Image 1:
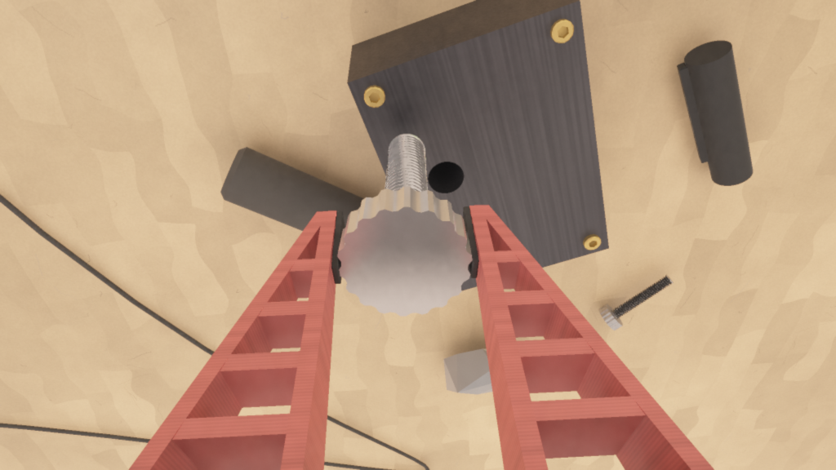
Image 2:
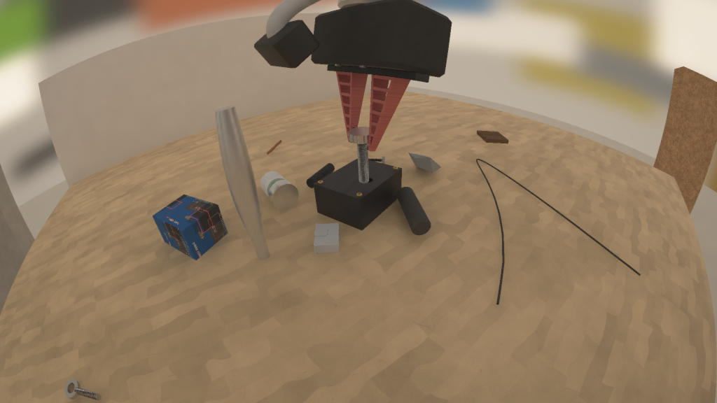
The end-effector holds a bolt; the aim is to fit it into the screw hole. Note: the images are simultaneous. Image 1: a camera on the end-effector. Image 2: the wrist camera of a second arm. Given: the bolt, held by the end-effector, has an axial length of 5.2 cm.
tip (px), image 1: (406,150)
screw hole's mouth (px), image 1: (445,177)
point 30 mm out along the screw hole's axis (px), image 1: (460,236)
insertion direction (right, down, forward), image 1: [-0.07, -0.58, 0.81]
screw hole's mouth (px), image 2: (367,180)
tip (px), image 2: (364,180)
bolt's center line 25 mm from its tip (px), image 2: (362,158)
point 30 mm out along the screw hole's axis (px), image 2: (366,153)
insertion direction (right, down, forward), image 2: [0.05, 0.85, 0.52]
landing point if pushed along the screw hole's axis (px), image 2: (364,188)
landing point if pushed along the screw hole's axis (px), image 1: (405,137)
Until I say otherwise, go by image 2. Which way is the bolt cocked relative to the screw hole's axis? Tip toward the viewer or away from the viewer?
away
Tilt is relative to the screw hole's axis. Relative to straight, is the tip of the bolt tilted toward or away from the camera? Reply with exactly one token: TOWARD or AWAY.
AWAY
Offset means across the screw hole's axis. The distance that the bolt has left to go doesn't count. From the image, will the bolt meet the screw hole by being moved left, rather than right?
No
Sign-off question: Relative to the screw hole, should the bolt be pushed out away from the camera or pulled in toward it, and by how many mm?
Out away from the camera, 18 mm
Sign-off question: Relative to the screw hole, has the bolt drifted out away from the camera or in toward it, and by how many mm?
In toward the camera, 18 mm
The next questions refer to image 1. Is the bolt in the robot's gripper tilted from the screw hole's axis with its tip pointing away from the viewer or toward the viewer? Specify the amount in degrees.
away, 4 deg
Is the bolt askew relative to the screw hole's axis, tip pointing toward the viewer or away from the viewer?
away
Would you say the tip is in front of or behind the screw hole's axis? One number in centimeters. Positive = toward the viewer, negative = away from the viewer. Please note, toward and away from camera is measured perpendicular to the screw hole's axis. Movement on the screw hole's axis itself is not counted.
1.5
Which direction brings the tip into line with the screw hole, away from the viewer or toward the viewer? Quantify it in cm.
away, 1.5 cm
